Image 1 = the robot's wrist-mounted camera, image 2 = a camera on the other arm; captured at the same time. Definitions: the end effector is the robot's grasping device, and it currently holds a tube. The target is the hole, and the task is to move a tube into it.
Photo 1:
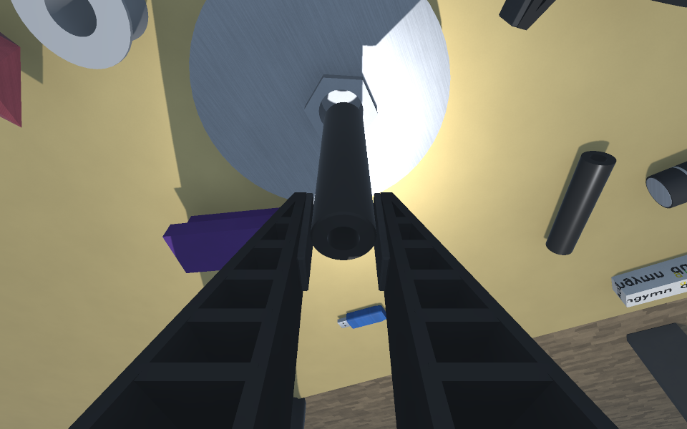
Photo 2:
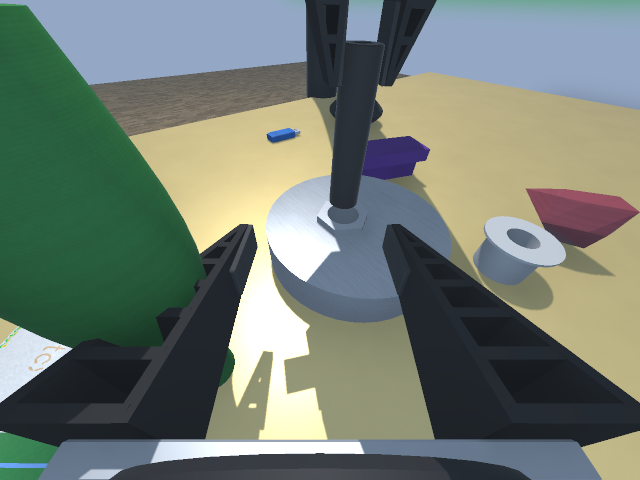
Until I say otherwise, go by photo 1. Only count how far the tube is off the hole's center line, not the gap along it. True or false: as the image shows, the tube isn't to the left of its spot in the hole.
True
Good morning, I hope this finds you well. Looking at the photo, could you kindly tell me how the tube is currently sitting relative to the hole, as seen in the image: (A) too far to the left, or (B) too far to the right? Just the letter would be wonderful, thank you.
B
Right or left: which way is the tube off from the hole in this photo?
It's off to the right.
